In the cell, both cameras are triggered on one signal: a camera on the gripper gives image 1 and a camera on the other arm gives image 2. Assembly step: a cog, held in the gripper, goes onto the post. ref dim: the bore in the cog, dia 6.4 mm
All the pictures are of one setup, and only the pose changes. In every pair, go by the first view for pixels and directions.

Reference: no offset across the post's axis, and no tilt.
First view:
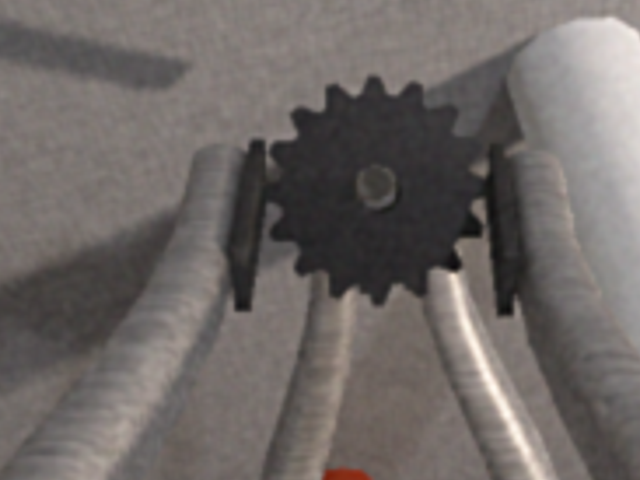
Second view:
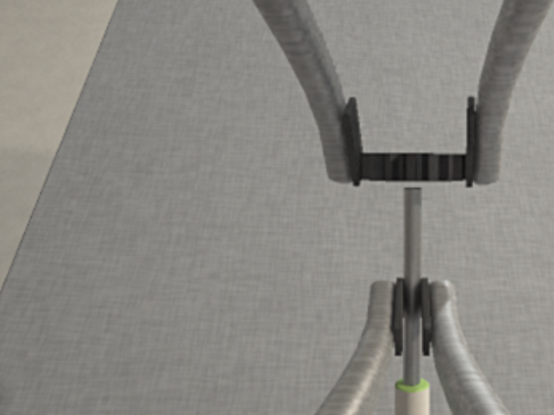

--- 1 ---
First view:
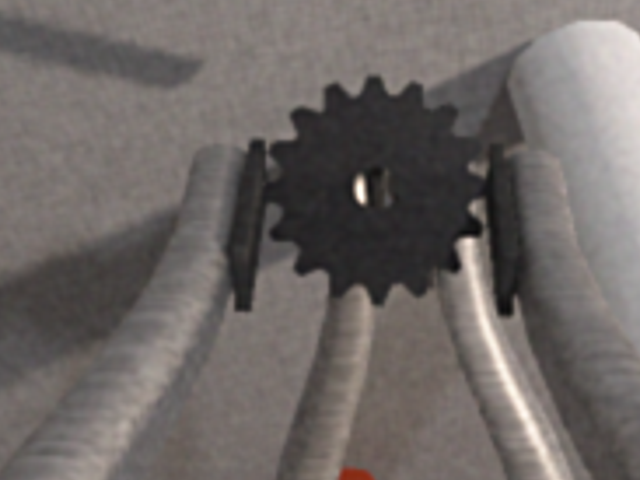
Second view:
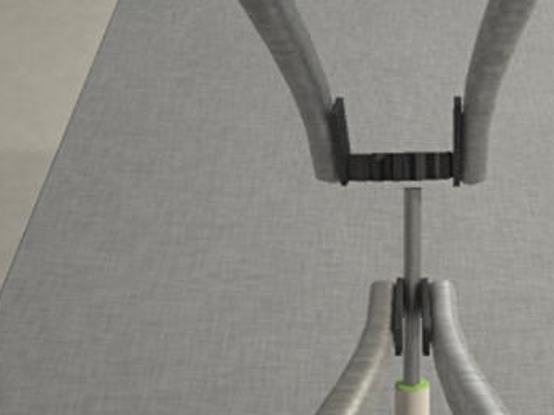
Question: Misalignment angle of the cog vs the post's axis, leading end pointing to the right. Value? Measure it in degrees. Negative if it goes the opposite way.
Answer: 1.7
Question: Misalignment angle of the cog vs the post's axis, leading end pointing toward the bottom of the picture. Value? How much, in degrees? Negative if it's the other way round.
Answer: 0.0

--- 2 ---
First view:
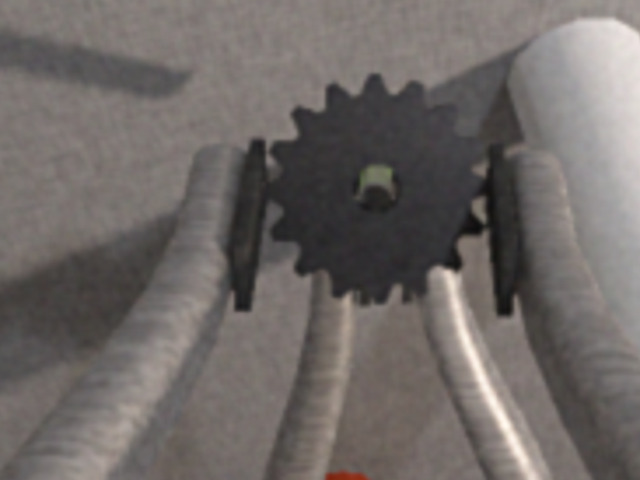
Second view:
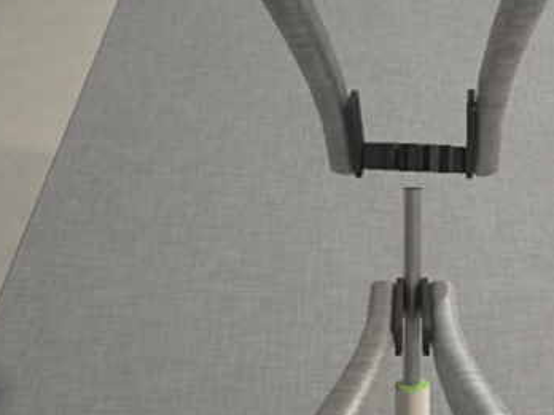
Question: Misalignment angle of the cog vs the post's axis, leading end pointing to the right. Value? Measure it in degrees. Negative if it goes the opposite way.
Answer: -2.0
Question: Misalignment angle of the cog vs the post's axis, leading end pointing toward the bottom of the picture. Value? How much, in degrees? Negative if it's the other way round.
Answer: 1.1

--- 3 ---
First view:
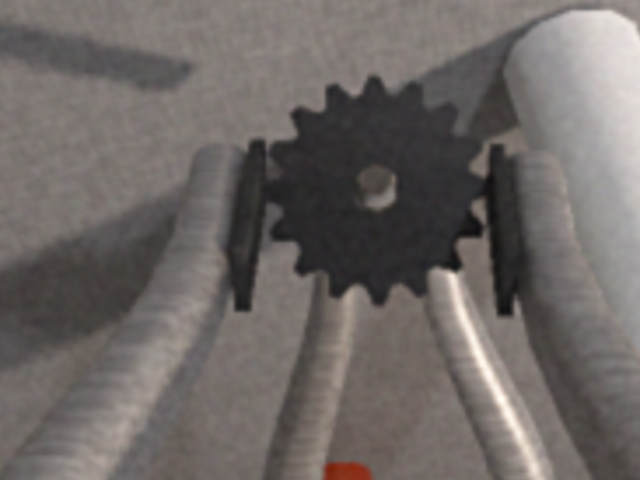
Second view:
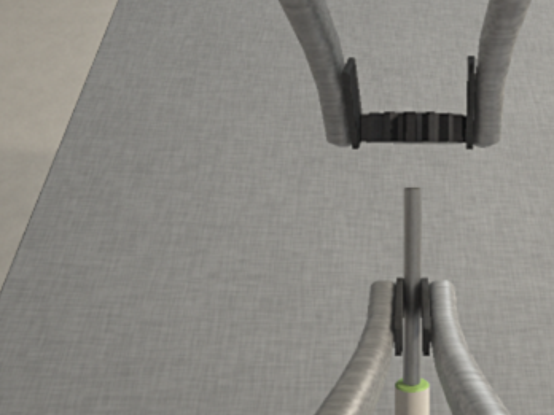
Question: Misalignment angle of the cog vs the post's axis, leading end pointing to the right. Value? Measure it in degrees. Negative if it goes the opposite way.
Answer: -0.2
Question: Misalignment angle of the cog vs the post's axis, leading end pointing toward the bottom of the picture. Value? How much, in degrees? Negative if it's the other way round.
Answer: -0.1

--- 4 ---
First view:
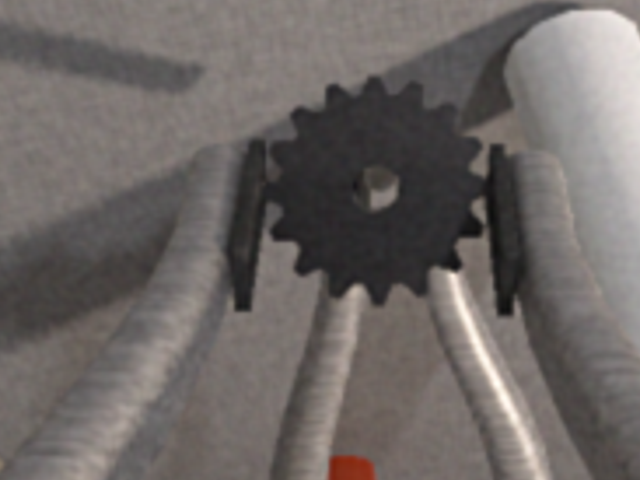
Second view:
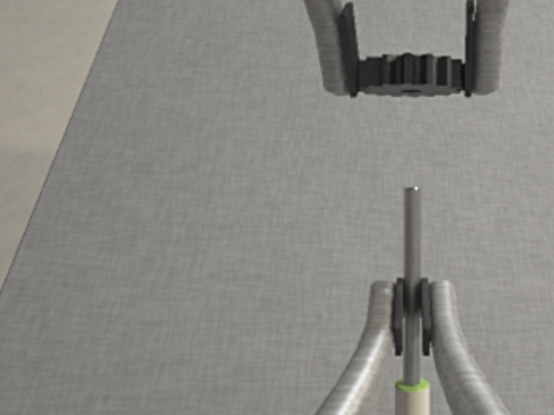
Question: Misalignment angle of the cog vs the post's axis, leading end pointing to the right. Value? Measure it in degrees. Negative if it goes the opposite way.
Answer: 0.1
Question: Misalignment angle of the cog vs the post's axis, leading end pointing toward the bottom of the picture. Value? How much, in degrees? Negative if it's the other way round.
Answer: 0.2
